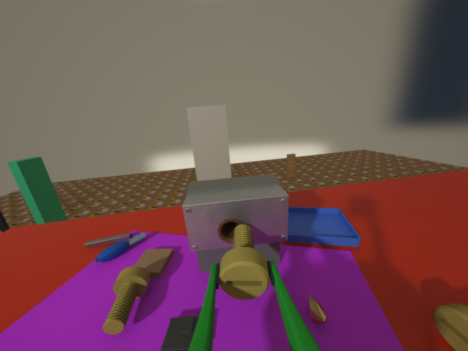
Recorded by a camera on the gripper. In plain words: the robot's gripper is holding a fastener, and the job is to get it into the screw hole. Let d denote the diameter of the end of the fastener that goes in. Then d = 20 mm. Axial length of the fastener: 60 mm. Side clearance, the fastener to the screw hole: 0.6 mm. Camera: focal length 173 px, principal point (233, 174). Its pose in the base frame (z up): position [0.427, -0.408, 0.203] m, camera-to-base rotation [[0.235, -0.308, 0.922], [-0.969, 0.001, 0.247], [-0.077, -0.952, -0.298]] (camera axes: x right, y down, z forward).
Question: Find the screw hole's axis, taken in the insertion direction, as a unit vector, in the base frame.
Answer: [0.95, 0.30, 0.00]
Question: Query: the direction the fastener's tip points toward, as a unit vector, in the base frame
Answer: [0.98, 0.19, 0.02]
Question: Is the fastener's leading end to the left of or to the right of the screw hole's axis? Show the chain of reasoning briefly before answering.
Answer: Tip at (243, 231), screw hole at (231, 231)
Gap along the axis ≈ 3.0 mm
Pushed straight in, it lands at (242, 230)
Its miss has a component of 11.4 px to the right
Scale that way ≈ 0.93 px/mm
Offset = 11.4 / 0.93 = 12.3 mm
Answer: Right
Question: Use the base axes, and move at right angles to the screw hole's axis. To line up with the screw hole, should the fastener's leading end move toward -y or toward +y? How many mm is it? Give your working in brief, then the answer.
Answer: Move to the right ≈ -12.2 mm, along [0.30, -0.95, 0.06]
Move further from the camera ≈ -0.4 mm, along [0.02, -0.05, -1.00]
y: -12.2 × -0.95 + -0.4 × -0.05 = 11.6 mm
Answer: 11.6 mm +y
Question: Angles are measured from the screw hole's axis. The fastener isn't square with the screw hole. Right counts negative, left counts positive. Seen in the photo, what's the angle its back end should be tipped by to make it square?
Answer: -7°
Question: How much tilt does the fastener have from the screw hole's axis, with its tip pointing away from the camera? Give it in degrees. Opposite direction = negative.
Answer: -1
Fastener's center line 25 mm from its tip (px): (243, 248)
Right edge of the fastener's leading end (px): (251, 231)
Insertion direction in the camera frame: [-0.07, -0.29, 0.95]
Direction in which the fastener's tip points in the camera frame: [0.04, -0.32, 0.95]
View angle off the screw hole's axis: 35°
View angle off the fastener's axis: 37°
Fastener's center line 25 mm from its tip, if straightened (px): (246, 248)
